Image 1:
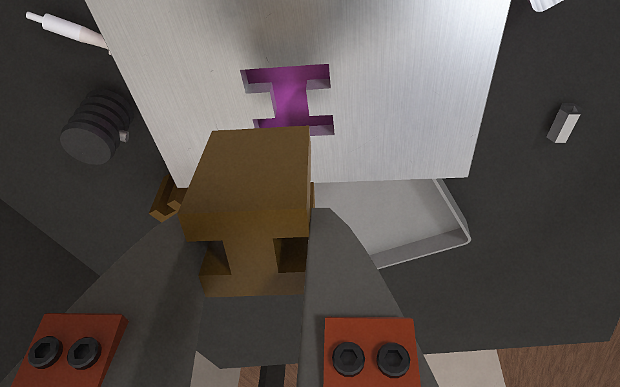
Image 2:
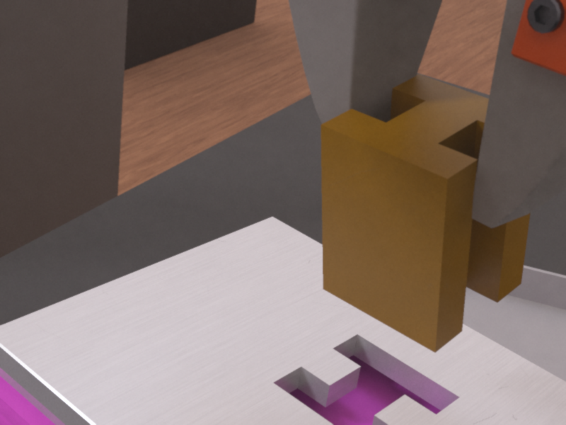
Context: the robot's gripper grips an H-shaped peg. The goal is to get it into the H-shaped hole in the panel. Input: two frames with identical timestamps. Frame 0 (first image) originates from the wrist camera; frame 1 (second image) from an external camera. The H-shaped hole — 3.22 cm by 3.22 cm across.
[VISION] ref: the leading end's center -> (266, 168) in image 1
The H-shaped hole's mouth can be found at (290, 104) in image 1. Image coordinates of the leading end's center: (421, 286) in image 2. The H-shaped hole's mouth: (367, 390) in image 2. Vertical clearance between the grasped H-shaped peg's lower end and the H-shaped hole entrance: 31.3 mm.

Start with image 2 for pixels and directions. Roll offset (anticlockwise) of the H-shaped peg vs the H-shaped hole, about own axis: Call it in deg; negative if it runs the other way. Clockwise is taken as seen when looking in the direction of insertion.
-2

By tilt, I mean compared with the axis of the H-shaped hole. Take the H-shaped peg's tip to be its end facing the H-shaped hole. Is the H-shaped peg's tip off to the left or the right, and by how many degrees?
The right, 8°

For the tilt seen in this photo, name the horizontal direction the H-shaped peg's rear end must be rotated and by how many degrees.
Right, 8°

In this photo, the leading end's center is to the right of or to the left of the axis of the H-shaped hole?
Right

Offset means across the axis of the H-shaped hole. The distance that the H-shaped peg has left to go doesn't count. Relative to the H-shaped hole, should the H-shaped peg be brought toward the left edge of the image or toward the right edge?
It should be brought toward the left edge.

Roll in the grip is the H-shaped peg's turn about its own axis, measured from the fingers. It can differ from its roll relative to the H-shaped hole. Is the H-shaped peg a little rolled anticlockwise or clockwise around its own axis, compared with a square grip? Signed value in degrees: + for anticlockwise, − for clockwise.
0

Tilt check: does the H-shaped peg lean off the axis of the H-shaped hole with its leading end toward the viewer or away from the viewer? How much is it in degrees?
Away, 7°
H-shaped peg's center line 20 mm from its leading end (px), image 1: (260, 205)
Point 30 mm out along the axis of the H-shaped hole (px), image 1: (282, 157)
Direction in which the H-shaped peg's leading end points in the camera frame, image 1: [0.02, -0.61, 0.79]
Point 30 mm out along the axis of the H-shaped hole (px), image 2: (389, 284)
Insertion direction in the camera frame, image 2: [-0.13, 0.87, 0.47]
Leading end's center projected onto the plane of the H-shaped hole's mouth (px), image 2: (396, 396)
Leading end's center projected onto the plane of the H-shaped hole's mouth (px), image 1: (276, 113)
